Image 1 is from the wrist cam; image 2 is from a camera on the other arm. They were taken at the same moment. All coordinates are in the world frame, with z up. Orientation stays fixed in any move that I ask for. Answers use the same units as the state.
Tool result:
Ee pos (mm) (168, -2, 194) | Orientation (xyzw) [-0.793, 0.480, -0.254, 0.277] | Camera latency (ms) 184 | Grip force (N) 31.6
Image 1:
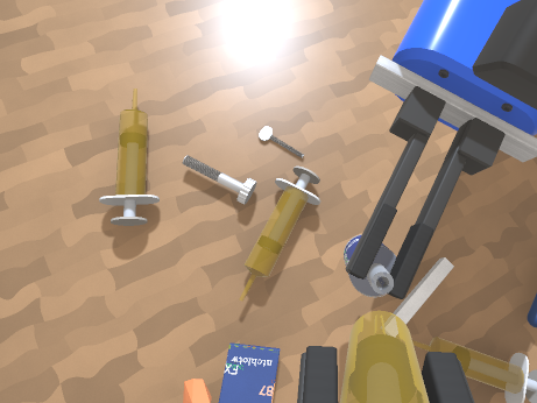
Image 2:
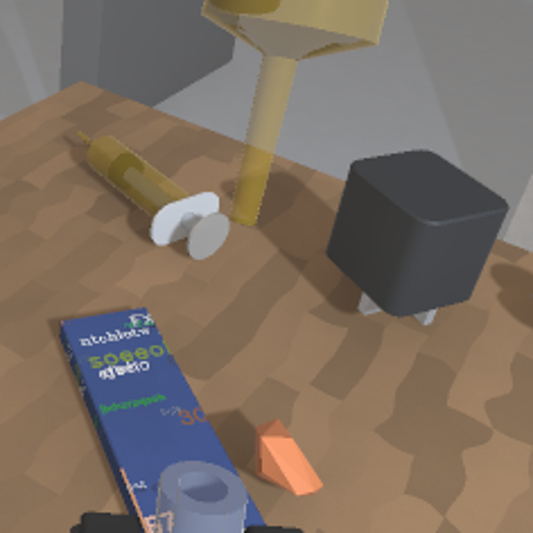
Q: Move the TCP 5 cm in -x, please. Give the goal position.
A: (118, -2, 194)
